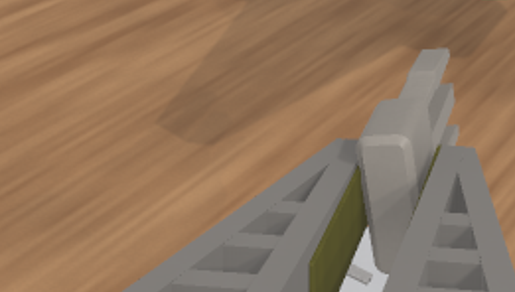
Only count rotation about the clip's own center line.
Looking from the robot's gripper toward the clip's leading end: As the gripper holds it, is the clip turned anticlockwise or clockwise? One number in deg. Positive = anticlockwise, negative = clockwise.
+7.8

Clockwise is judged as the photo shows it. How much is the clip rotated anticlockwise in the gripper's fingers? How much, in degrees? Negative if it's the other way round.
+7.8
